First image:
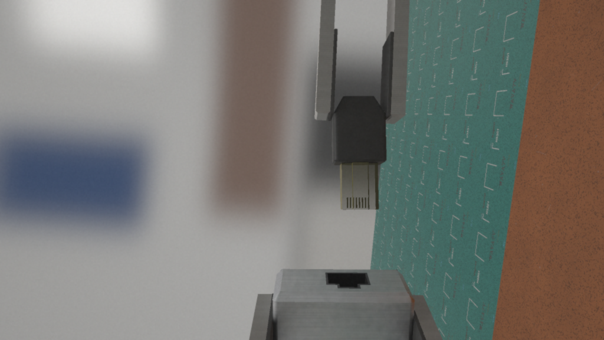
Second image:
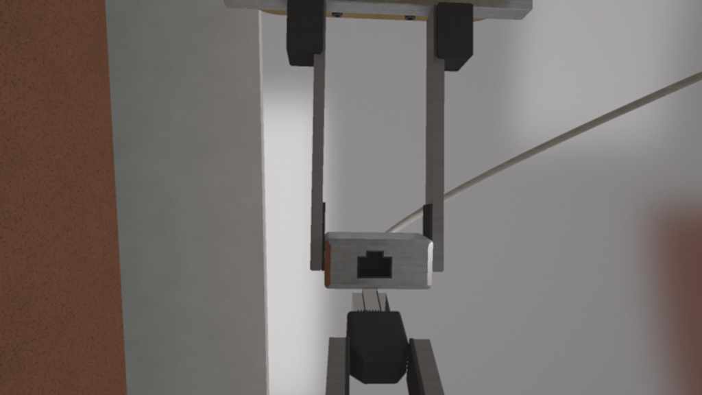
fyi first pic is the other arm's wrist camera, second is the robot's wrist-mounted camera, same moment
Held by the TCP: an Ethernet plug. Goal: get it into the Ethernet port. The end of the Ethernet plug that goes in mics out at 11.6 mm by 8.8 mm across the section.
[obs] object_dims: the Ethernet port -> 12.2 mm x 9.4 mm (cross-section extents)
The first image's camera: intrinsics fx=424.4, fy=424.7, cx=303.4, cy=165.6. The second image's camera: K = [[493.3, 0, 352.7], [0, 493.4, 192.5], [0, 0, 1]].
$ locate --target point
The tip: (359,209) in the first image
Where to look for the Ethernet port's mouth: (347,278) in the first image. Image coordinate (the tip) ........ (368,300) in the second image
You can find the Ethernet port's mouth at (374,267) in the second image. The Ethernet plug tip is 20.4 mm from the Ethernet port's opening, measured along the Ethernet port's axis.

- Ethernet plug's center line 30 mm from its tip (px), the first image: (357,118)
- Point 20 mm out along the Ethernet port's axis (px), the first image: (348,218)
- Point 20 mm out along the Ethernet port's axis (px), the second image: (380,278)
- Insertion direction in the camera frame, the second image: [-0.06, -0.05, 1.00]
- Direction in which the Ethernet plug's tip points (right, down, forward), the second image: [-0.06, -0.34, 0.94]
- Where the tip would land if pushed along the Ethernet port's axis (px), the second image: (363,286)
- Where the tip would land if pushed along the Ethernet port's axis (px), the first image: (357,268)

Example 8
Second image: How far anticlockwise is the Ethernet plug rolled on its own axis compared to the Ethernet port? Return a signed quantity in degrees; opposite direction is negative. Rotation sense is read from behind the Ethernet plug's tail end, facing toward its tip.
0.0

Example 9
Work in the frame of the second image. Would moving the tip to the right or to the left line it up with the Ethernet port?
Right

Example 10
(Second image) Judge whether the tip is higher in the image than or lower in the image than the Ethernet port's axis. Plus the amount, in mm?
Lower, 7 mm

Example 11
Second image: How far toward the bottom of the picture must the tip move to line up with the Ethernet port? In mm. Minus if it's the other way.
-7

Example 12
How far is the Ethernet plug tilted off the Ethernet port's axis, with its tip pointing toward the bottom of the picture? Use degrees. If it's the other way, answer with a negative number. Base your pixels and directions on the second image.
-16.9

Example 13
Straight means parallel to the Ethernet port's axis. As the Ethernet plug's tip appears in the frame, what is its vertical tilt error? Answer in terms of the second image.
Tip tilted up

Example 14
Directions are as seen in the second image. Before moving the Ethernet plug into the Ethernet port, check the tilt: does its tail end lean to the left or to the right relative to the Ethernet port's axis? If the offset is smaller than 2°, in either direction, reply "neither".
neither
